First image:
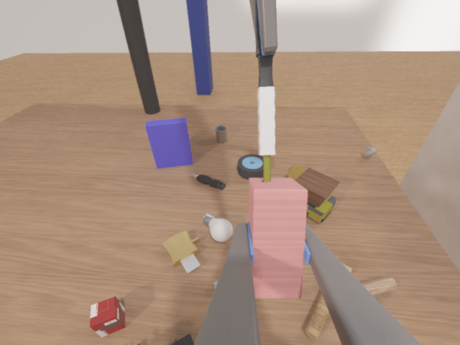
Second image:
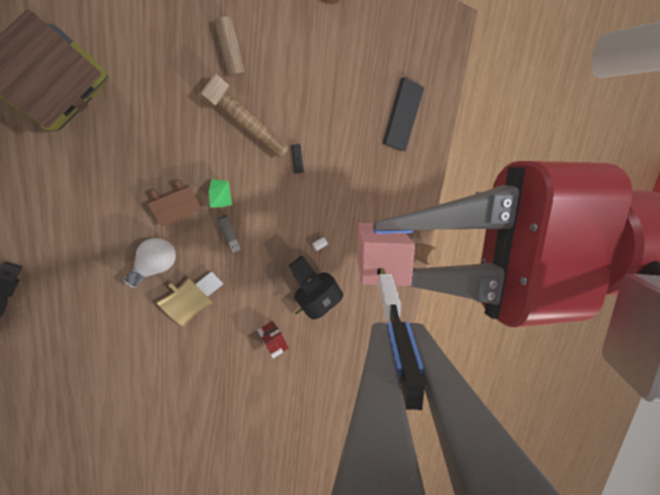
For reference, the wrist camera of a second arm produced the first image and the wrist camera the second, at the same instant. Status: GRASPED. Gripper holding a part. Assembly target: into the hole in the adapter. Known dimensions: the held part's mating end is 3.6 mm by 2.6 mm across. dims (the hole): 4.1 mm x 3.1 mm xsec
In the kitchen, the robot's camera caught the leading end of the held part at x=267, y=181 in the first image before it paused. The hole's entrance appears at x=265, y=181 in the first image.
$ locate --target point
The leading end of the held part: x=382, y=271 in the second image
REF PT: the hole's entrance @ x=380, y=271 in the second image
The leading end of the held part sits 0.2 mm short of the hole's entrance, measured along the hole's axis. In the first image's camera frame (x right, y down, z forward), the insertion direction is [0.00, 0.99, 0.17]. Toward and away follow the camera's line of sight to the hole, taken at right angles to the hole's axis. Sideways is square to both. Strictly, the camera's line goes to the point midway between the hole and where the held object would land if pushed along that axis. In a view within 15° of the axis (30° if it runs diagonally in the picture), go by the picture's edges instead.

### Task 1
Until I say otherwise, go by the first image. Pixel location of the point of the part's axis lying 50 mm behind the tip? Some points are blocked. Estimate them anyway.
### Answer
x=265, y=76

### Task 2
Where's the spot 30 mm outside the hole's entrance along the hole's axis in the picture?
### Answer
x=267, y=120

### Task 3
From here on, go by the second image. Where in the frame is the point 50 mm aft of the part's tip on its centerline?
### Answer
x=394, y=318

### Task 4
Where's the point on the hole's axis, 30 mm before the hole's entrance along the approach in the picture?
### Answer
x=388, y=294

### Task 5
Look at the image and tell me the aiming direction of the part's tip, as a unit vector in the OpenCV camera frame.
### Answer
[0.05, -0.31, 0.95]

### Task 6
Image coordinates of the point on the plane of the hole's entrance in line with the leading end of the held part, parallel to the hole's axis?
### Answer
x=382, y=270

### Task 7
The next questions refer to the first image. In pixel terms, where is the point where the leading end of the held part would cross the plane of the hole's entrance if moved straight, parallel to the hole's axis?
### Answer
x=267, y=181

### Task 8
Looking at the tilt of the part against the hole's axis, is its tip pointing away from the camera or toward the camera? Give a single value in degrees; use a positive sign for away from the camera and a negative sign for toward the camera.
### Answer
-1

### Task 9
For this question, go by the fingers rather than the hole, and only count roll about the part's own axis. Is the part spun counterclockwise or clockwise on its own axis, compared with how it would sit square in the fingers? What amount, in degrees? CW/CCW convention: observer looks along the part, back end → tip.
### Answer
Can't tell exactly from this view: somewhere between 27 degrees clockwise and 9 degrees counterclockwise. A closer look or another angle would help.

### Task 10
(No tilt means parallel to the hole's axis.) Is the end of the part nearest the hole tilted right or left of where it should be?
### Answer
right

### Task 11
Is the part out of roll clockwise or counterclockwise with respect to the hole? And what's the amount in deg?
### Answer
Can't tell exactly from this view: somewhere between 9 degrees clockwise and 27 degrees counterclockwise. I'd look again from closer, or from another side.
